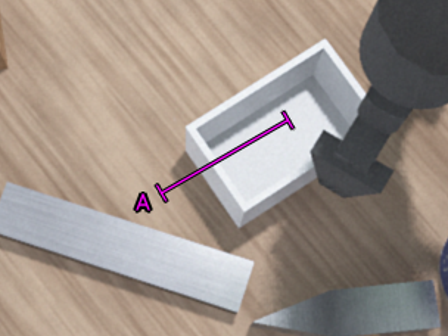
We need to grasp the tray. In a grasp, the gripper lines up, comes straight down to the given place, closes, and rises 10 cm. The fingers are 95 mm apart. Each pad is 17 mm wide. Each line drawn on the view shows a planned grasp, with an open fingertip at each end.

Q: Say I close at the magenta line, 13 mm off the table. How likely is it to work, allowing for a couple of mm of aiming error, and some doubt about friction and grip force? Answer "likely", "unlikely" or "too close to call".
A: likely
